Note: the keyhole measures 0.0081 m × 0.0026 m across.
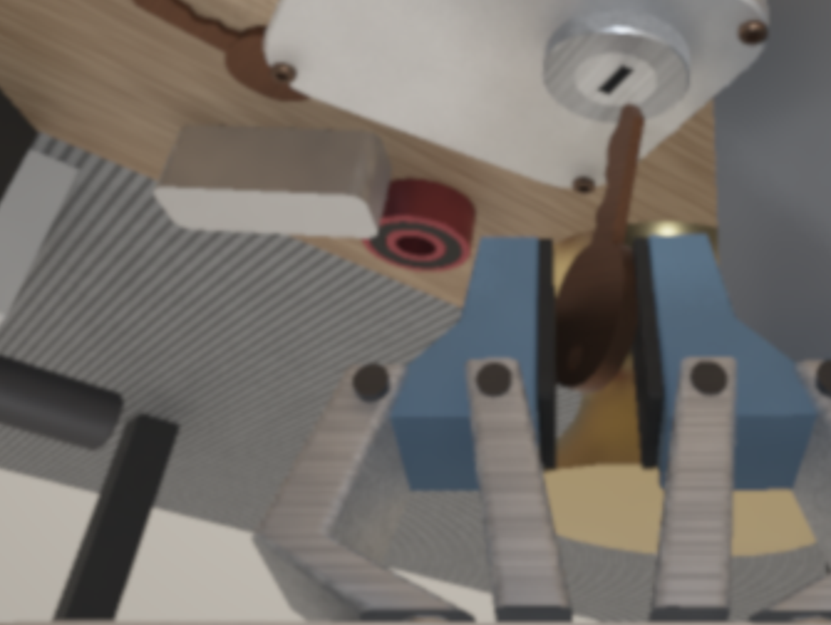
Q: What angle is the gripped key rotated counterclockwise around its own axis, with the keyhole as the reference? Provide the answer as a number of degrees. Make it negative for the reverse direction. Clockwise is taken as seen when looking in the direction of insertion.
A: 0
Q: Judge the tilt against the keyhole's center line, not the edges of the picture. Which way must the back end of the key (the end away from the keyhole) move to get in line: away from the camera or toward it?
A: Toward it
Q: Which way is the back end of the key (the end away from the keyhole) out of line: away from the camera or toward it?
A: Away from the camera
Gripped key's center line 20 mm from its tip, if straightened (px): (626, 212)
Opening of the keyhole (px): (615, 80)
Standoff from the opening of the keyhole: 5.6 mm
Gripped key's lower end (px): (630, 106)
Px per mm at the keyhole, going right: 6.0
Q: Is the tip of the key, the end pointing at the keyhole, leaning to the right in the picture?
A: Yes
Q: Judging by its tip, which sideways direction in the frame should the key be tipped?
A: Left
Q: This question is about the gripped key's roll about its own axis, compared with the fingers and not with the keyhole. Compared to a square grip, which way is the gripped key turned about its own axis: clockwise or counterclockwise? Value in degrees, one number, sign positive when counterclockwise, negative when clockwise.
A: -28
